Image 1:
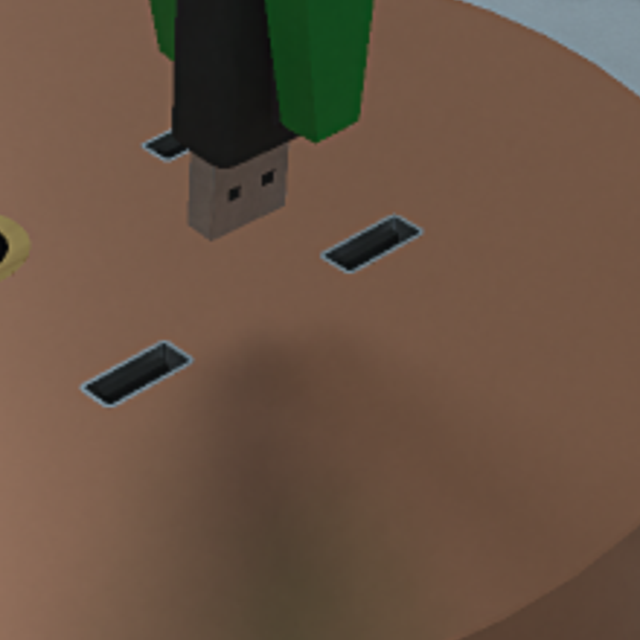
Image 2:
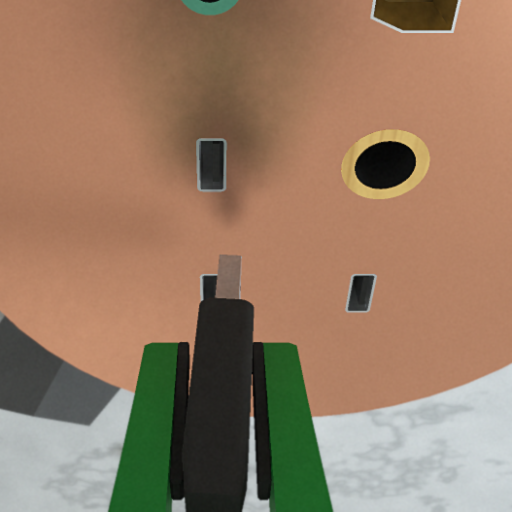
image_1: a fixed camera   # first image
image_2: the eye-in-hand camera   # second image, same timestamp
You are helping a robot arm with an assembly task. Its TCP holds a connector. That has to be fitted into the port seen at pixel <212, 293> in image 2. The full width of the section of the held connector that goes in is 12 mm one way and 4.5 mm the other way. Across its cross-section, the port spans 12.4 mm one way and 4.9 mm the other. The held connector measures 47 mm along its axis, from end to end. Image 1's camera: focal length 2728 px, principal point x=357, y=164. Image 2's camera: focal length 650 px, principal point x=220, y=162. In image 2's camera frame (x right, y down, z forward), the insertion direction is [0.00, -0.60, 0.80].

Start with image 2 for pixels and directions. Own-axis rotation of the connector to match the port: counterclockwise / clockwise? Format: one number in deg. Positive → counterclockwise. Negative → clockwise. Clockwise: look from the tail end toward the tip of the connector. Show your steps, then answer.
Across its tip, its midline runs from x=219, y=273 to x=241, y=274
Matched to the port, that would run from x=219, y=273 to x=241, y=274
So it's rolled about 0°
So: 0
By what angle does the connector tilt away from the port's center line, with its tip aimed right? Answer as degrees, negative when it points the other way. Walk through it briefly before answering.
Tip at x=230, y=274
30 mm back along its center line: x=220, y=409
If it were straight, that would be at x=232, y=405
The difference has a component of 12.2 px left
At about 5.92 px/mm, that's 12.2 / 5.92 = 2.1 mm
Its tail end leans asin(2.1 / 30) = 4° that way, so its tip points right
So: +4
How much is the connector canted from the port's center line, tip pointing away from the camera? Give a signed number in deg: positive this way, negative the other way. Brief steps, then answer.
Tip at x=230, y=274
30 mm back along its center line: x=220, y=409
If it were straight, that would be at x=232, y=405
The difference has a component of 4.2 px away from the camera
At about 3.37 px/mm, that's 4.2 / 3.37 = 1.2 mm
Its tail end leans asin(1.2 / 30) = 2° that way, so its tip points towards the camera
So: -2
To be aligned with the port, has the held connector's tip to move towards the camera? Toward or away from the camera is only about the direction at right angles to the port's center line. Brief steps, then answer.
Image 2: tip at x=230, y=274, port at x=212, y=293
Image 1: tip at x=236, y=216, port at x=372, y=243
Let g be the gap along the axis, d the offset away from image 2's camera, and s the offset to the right in image 2
s ≈ 3.8 mm
In image 2 it looks -4.0 mm out along the axis: 0.75 g + 0.66 d - 0.01 s = -4.0
In image 1 it looks -16.2 mm across the axis (right is positive): 0.73 d - 0.69 s = -16.2
Solving: g = 11.1 mm, d = -18.6 mm
So: no
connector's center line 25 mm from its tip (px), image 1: x=245, y=39
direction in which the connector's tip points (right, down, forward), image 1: [-0.07, 0.82, 0.57]
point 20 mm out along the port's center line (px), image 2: x=212, y=365
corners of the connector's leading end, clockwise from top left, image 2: x=219, y=253, x=241, y=254, x=240, y=293, x=219, y=292
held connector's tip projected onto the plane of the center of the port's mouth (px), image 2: x=229, y=235
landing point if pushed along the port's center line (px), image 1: x=239, y=292
